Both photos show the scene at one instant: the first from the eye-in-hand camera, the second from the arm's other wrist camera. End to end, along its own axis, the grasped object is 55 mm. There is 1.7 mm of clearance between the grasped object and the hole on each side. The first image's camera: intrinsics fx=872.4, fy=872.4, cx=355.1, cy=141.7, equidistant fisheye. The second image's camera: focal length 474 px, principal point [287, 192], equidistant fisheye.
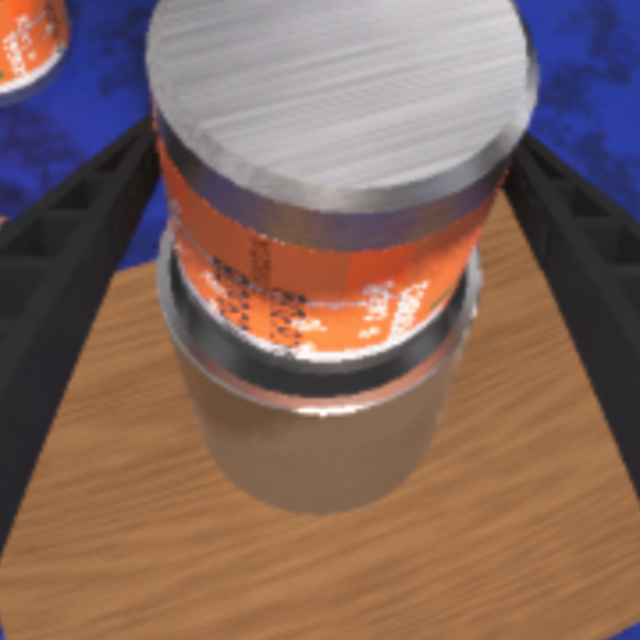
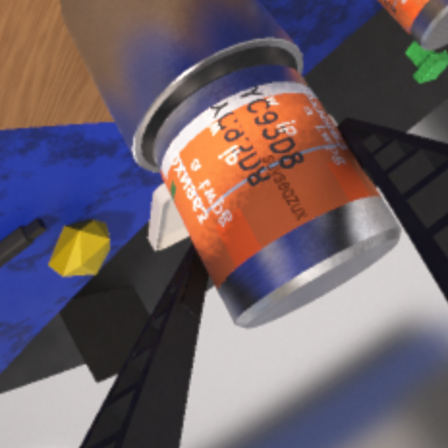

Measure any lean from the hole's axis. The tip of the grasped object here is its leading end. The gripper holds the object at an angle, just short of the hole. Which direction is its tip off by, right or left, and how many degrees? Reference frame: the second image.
Right, 4 degrees
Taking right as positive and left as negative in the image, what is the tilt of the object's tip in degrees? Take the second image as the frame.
4°
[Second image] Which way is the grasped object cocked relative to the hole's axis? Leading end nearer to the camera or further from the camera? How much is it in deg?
4 degrees further
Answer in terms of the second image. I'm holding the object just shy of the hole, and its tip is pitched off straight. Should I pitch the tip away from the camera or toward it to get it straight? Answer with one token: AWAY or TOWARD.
TOWARD
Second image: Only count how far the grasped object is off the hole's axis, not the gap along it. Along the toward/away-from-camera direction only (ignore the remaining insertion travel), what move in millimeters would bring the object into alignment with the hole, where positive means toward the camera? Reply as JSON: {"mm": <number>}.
{"mm": 2}
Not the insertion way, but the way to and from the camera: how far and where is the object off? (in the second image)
2 mm too far from the camera
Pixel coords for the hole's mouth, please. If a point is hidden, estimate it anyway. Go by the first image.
[318, 260]
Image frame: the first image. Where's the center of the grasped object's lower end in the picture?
[318, 244]
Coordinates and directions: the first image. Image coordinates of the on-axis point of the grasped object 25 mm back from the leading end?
[328, 166]
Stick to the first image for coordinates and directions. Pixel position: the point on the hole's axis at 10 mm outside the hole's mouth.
[319, 228]
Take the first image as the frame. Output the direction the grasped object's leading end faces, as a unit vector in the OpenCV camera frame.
[-0.10, 0.57, 0.81]
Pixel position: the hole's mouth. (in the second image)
[222, 112]
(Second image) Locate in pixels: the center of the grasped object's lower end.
[229, 119]
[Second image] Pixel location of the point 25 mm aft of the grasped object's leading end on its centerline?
[268, 189]
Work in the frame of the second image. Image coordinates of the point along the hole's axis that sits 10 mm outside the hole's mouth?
[240, 138]
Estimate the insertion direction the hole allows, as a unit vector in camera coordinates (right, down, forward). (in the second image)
[-0.55, -0.80, 0.24]
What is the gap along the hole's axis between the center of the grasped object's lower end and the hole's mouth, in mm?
2
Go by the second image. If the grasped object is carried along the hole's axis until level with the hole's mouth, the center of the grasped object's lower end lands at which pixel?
[225, 113]
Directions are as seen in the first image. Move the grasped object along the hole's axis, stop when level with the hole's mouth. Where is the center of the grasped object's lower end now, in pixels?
[318, 252]
